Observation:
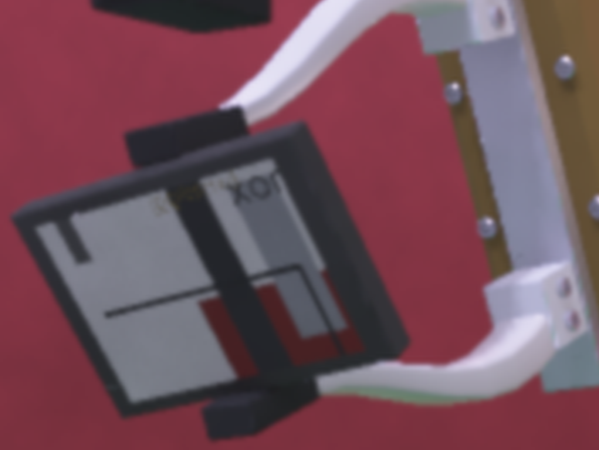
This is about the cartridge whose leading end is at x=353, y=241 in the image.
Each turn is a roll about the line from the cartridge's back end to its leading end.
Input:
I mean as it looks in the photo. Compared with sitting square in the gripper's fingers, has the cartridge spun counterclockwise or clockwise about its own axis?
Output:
counterclockwise

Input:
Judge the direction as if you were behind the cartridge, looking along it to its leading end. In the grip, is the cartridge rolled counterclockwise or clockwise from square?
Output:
clockwise

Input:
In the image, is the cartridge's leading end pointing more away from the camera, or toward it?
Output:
toward

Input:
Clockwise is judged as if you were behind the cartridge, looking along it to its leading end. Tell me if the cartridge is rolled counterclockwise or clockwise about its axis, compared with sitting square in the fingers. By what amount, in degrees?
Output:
clockwise, 14°

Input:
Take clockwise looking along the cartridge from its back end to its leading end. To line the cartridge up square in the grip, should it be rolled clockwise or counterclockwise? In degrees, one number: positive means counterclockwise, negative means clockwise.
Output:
14
